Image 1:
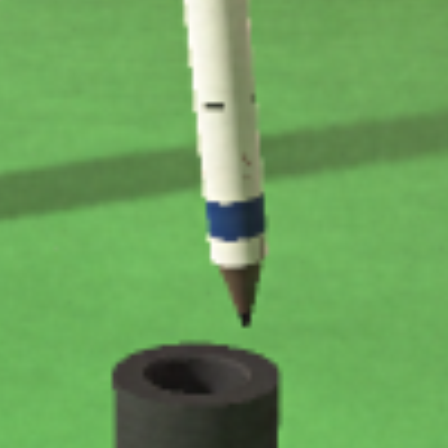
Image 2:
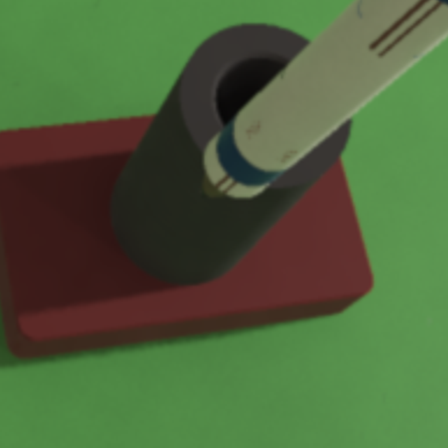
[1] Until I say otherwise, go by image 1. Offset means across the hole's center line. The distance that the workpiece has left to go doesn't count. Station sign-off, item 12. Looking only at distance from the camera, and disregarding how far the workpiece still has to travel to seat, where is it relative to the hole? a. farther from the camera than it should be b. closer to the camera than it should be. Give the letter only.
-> a

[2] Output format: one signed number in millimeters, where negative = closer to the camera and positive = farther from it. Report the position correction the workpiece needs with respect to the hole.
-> -18

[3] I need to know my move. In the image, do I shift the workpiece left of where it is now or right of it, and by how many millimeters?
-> Left of it, 9 mm

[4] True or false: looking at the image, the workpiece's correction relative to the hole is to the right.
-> False

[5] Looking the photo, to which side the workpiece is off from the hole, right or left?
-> Right

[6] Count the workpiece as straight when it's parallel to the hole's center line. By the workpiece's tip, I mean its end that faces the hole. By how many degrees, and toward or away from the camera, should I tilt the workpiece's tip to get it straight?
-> 2 degrees, toward the camera.

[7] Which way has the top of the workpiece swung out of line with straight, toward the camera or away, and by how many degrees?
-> Toward the camera, 2°

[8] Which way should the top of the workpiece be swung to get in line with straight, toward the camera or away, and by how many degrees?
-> Away from the camera, 2°

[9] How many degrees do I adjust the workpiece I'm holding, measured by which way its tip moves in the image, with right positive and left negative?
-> -6°

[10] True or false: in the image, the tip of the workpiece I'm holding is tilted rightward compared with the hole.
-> True

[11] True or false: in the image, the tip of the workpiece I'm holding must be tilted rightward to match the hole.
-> False
